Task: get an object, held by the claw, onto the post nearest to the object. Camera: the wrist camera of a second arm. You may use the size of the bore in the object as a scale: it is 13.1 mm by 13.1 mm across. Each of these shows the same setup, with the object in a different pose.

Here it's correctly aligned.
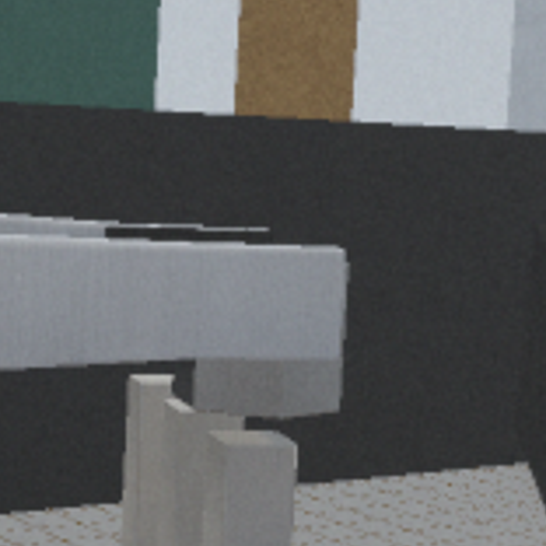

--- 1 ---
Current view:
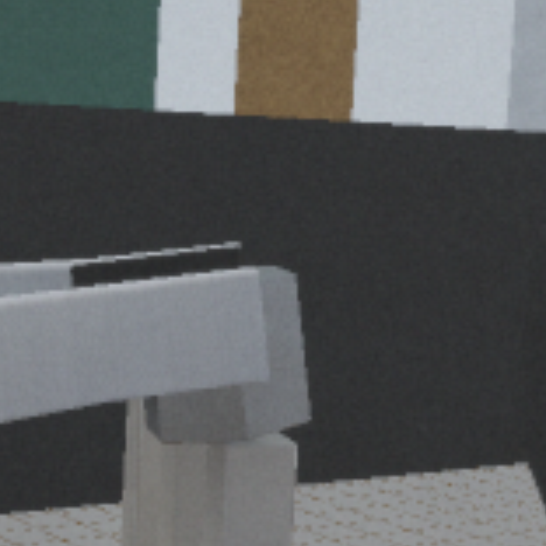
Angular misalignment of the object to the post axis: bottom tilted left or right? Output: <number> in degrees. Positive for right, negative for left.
+9
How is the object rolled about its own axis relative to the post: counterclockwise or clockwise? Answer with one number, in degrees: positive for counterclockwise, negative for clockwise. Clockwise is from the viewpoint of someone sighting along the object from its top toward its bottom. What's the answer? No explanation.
-3

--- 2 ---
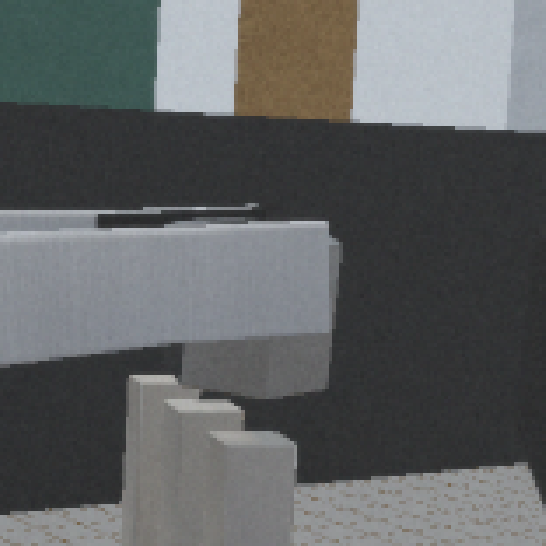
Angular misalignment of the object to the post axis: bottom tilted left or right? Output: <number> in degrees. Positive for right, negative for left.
-2
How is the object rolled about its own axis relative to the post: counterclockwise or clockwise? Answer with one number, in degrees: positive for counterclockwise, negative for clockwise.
-1

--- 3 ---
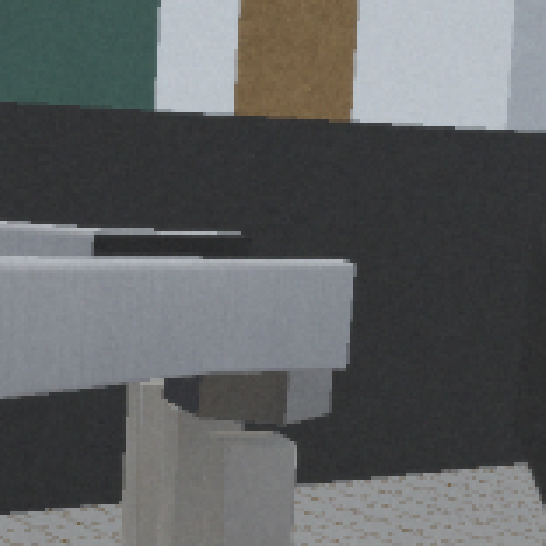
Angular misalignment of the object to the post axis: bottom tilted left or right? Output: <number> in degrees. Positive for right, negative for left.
-1
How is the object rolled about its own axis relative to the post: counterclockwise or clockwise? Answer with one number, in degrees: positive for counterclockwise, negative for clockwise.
+10

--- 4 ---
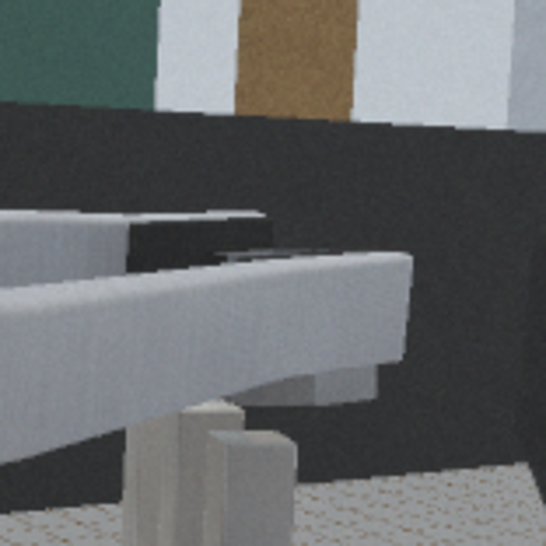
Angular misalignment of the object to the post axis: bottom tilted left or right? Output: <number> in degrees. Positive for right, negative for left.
+4
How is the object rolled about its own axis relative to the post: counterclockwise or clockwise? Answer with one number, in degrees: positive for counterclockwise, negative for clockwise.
-3

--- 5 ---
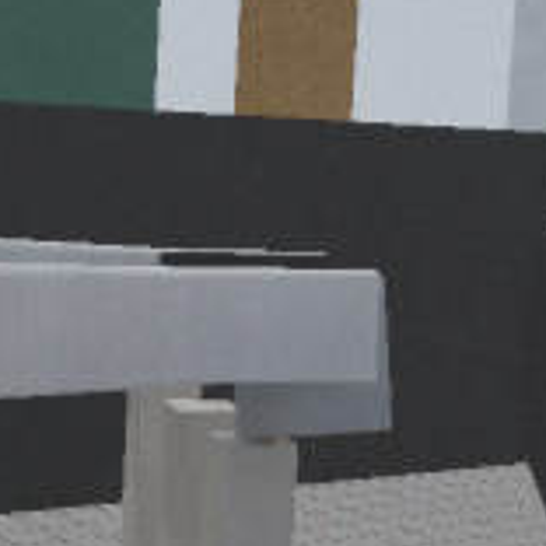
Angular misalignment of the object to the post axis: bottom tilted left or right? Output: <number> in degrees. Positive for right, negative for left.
+6
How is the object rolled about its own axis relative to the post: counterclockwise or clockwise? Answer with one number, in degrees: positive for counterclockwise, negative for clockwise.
-20

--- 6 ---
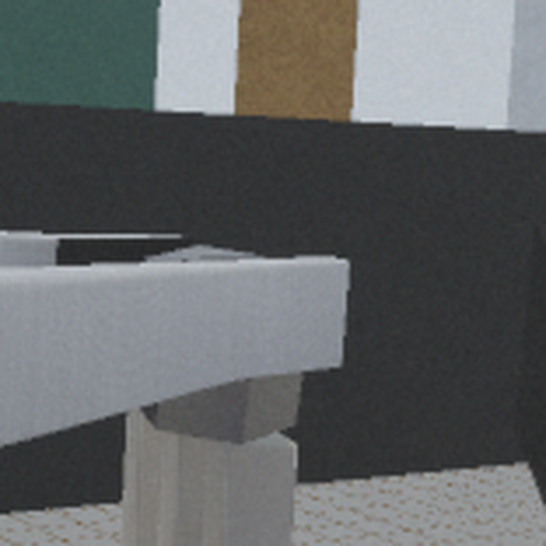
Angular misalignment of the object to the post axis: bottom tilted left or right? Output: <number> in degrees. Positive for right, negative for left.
-4
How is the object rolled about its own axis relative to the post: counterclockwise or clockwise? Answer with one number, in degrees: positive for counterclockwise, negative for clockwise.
+6

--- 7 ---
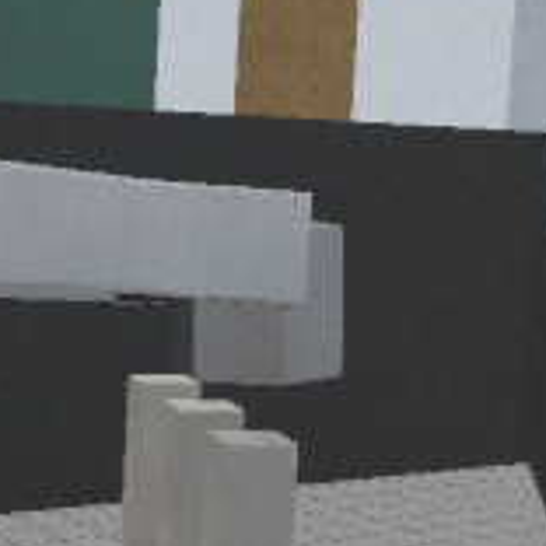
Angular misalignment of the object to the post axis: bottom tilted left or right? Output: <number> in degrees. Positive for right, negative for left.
+3
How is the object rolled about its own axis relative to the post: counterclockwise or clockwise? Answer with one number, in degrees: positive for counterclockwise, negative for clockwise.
0
